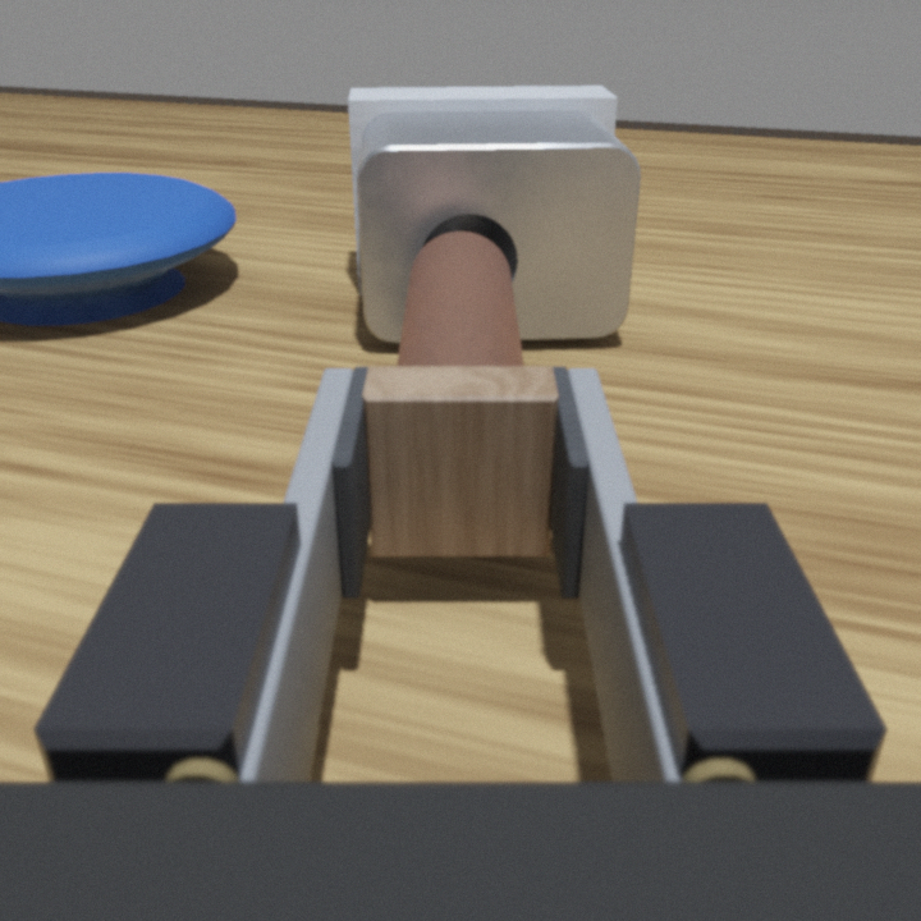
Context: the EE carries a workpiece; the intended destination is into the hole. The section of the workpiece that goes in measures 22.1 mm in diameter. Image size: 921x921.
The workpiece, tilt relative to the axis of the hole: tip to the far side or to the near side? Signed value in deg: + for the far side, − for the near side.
1

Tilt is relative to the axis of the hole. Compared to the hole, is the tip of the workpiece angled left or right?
Right.

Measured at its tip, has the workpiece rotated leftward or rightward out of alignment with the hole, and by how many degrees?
Rightward, 4°

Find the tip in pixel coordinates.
[460, 281]

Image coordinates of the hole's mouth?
[468, 263]

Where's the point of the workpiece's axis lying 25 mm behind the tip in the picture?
[460, 323]

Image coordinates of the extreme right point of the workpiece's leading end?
[510, 271]

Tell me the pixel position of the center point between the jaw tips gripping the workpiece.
[460, 428]

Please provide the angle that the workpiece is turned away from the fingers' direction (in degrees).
0

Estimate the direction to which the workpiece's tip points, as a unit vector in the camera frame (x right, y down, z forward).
[0.00, -0.49, 0.87]

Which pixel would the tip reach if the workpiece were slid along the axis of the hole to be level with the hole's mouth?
[457, 265]

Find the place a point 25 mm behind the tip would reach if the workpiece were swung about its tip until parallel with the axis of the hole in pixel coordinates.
[468, 323]

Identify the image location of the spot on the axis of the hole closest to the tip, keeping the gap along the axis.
[472, 279]
